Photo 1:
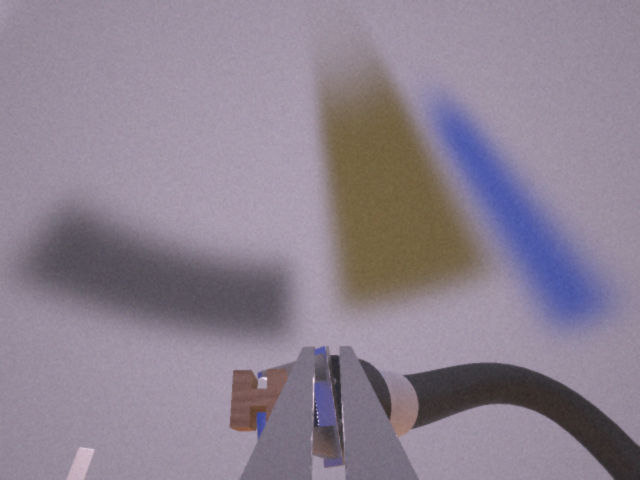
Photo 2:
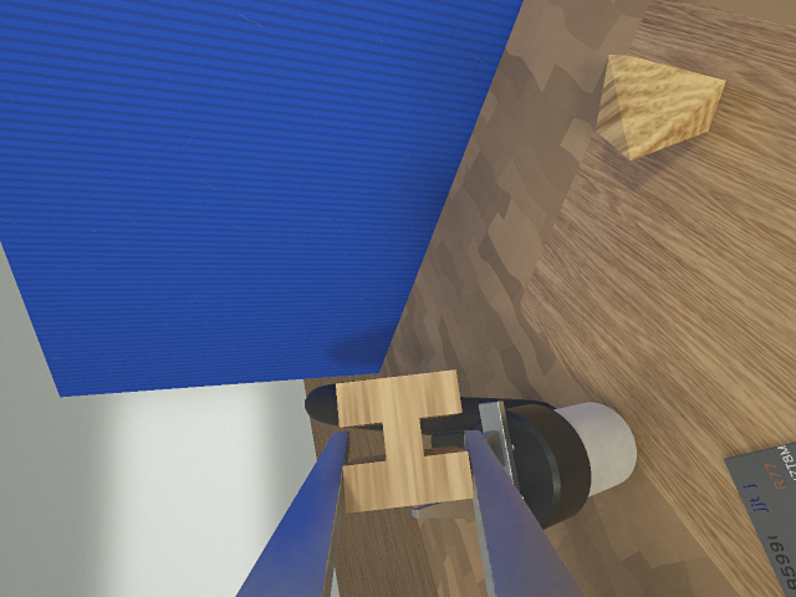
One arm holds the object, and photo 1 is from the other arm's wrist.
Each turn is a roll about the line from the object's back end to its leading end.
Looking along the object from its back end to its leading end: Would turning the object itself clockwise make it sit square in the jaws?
Yes

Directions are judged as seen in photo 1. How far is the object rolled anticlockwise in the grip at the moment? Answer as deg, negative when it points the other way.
-6.0

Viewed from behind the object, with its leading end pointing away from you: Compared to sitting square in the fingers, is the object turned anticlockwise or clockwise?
Anticlockwise

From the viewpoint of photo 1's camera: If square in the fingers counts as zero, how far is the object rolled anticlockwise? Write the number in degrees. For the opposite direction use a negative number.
-6.0

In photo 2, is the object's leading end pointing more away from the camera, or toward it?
Away
